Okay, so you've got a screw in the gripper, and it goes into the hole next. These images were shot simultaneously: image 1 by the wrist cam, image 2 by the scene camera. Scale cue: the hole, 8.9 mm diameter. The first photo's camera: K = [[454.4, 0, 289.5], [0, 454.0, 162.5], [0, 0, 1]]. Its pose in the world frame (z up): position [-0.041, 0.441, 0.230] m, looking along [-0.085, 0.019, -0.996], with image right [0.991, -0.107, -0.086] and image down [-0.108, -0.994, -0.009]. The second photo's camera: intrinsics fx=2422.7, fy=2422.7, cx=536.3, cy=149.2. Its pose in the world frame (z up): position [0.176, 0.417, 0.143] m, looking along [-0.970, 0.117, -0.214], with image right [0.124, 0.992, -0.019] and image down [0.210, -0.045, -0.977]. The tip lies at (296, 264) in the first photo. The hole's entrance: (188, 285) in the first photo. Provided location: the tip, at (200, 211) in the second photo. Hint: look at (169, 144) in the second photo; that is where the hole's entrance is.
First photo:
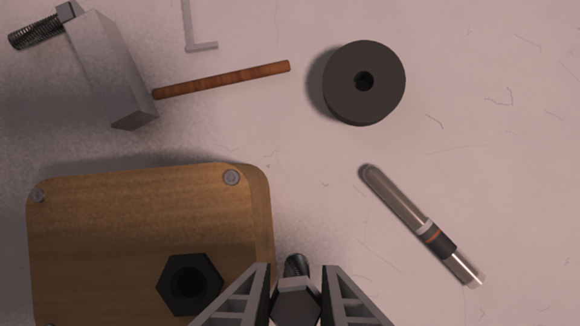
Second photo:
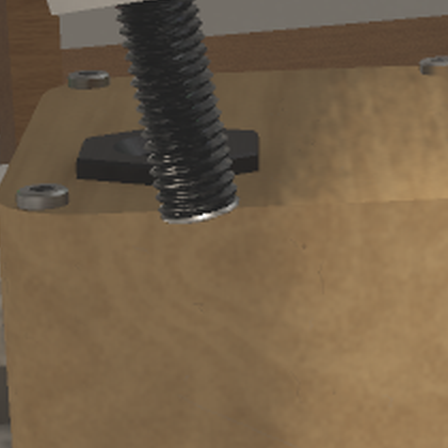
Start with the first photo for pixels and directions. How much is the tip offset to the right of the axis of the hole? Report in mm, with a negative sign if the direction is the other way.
34.9
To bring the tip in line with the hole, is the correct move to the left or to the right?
Left
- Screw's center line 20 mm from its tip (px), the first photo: (296, 291)
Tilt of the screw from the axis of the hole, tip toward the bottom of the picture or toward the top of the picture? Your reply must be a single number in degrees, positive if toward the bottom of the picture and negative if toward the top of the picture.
-8
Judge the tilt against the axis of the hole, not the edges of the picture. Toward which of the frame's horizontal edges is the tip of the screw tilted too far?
Toward the top edge
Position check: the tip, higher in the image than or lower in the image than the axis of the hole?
Higher
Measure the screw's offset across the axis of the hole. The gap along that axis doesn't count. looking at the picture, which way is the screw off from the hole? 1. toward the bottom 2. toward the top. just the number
2
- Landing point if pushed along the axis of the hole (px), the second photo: (201, 218)
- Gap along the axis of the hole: 0.7 mm
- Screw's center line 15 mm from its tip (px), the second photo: (168, 62)
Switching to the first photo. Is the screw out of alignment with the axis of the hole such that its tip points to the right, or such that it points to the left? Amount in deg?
3 degrees left
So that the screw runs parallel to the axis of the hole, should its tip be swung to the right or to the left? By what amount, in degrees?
3 degrees right
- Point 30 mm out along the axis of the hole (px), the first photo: (152, 316)
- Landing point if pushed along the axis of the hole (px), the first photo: (297, 263)
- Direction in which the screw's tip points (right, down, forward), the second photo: [0.17, 0.95, 0.27]
